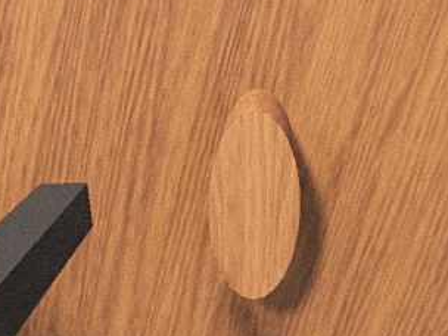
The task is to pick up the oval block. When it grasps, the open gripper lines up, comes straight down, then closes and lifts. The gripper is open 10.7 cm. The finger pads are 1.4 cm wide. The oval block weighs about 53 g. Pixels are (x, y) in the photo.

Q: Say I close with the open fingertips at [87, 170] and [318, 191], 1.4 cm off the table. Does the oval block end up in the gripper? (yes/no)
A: yes
